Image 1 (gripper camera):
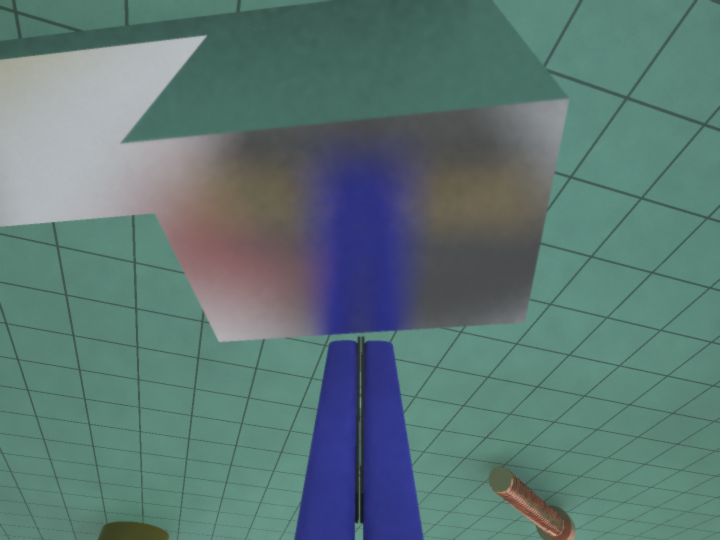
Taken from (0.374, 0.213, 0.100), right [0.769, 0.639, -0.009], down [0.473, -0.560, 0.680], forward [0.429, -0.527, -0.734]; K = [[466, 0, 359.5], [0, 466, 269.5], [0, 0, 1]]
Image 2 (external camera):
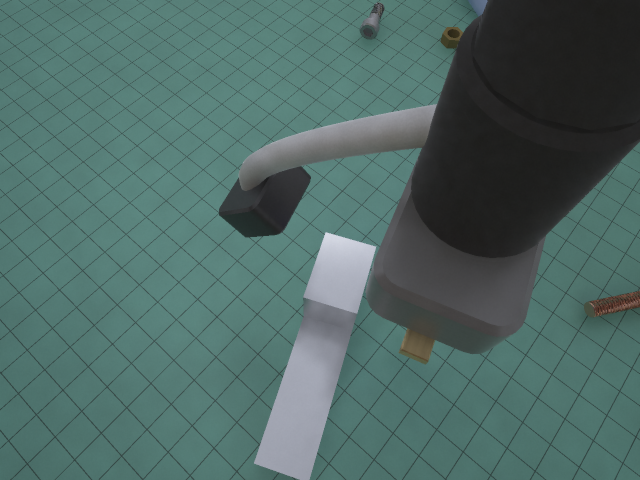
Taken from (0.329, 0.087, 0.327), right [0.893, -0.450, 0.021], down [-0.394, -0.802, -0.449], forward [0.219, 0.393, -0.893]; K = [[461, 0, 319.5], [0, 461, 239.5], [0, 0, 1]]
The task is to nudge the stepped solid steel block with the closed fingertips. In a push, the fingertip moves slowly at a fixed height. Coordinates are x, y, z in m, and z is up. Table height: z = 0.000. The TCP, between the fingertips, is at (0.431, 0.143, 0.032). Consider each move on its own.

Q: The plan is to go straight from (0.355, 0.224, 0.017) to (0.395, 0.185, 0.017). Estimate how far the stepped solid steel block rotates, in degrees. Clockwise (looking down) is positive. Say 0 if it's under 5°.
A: 17

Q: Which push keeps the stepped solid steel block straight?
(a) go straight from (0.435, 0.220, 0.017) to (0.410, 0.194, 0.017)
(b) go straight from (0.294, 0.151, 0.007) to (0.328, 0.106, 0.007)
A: (a)

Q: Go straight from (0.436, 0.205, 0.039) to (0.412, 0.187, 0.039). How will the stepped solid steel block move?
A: It slides along with almost no turn.

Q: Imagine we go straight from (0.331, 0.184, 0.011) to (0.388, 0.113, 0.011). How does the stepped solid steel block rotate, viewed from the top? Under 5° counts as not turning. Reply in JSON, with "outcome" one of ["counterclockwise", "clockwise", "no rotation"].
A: {"outcome": "counterclockwise"}

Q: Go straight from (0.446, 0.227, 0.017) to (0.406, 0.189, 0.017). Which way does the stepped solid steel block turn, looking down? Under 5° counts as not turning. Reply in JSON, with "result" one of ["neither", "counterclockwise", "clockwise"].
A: {"result": "neither"}

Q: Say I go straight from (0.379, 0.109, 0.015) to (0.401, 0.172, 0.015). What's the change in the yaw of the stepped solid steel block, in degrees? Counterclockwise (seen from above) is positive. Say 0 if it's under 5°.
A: 18

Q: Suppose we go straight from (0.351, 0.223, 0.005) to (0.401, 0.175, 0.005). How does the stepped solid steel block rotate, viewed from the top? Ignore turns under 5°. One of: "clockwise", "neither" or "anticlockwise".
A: clockwise

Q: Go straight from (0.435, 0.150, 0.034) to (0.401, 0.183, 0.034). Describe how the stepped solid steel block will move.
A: It slides, and turns counterclockwise by about 20° (seen from above).

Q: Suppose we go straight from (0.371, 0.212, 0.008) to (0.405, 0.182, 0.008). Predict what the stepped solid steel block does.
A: It slides, and turns clockwise by about 25° (seen from above).

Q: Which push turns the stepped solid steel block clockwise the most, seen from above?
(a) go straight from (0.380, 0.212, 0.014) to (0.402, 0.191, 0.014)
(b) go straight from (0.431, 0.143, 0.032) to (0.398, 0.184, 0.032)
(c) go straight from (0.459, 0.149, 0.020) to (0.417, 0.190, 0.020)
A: (a)
